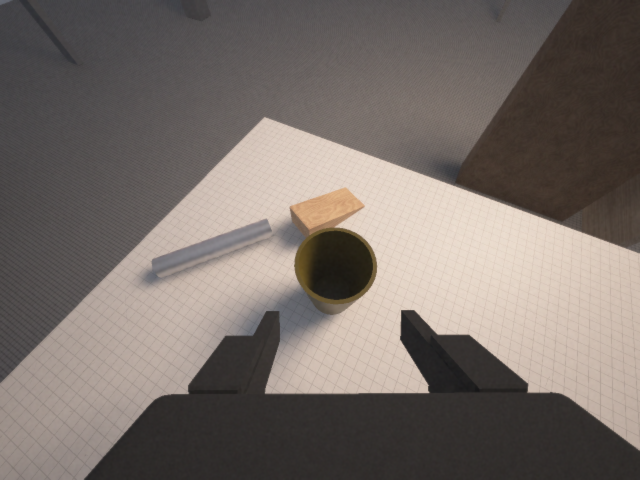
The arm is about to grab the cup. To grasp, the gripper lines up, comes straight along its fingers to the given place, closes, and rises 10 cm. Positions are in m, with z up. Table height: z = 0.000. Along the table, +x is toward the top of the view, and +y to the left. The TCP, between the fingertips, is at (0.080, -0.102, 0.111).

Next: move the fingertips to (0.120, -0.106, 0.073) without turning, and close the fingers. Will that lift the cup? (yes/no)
yes
